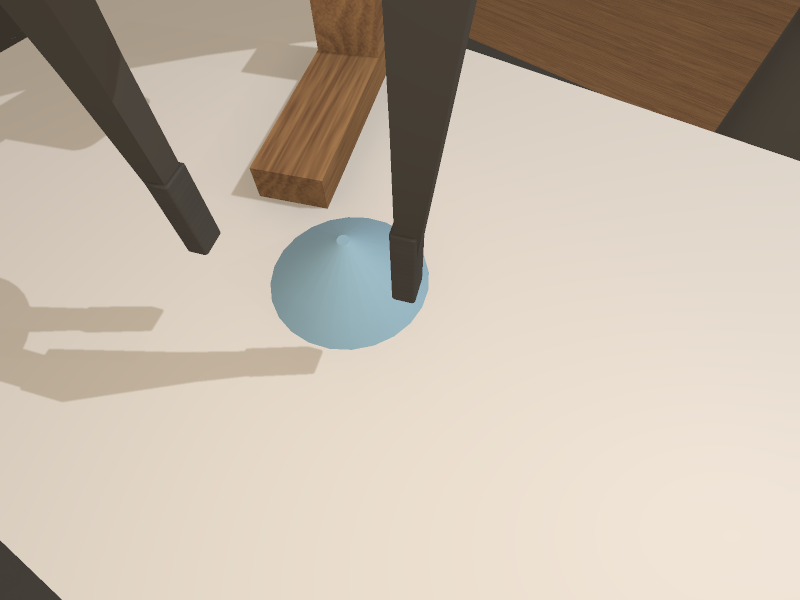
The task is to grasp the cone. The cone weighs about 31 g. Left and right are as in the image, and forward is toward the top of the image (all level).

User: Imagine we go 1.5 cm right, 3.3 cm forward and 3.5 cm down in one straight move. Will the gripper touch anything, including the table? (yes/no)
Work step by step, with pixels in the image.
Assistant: Path of the gripper's tip: [302, 264] to [363, 247]
Height above the table: 5.0 cm to 1.5 cm
Nothing is in the way.
Answer: no
